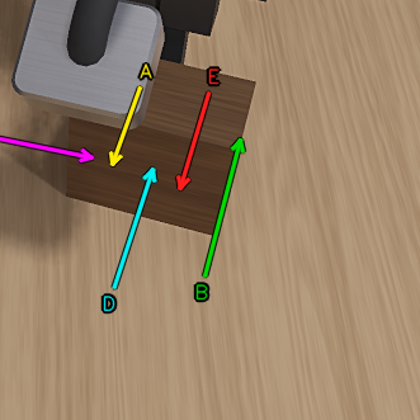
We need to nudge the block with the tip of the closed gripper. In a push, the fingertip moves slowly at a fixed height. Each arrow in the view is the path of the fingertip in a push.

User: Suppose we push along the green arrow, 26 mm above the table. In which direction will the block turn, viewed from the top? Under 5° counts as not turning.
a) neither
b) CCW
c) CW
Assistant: b

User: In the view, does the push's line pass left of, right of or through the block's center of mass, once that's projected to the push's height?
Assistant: Right of it

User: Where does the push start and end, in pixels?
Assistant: From (205, 275) to (240, 140)
